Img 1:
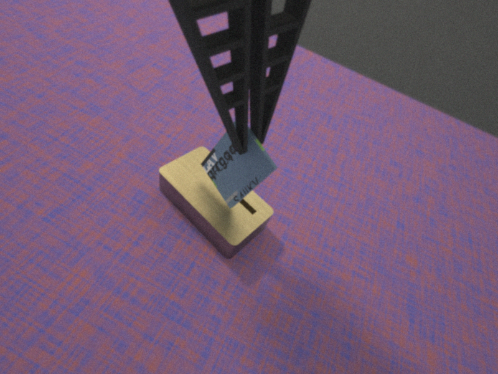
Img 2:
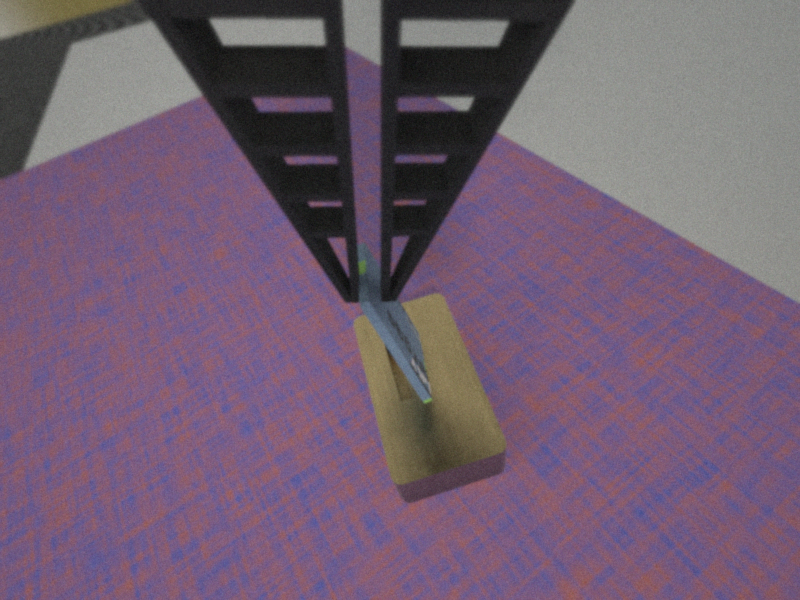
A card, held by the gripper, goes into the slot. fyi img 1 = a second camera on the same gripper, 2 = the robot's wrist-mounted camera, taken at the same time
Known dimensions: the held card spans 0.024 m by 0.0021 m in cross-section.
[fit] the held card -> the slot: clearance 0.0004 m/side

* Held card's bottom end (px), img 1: [216, 185]
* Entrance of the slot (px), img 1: [235, 194]
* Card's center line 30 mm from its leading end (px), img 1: [254, 145]
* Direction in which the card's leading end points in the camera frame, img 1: [-0.55, 0.50, 0.67]
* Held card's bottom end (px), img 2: [421, 366]
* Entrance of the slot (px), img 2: [394, 359]
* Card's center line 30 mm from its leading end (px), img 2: [366, 277]
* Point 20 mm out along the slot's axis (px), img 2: [380, 314]
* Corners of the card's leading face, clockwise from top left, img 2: [412, 337], [419, 334], [432, 400], [424, 404]
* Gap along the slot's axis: 4 mm
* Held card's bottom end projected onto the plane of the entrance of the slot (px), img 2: [423, 375]
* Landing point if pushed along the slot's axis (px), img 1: [215, 191]

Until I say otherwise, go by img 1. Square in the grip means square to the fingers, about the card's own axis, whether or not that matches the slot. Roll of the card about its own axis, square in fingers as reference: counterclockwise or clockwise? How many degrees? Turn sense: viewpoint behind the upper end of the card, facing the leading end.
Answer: Counterclockwise, 2°

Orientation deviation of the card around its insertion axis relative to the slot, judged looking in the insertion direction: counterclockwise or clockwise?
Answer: clockwise

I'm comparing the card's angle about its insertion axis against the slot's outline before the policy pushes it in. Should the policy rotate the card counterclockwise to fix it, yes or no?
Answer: Yes.

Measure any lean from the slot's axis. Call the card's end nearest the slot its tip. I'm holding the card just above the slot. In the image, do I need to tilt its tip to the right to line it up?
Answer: Yes

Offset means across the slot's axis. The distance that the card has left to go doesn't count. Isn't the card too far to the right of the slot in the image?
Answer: No

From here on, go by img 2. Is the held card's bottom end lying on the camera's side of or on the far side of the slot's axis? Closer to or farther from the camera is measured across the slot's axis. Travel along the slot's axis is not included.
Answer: Camera's side

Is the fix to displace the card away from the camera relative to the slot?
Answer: Yes
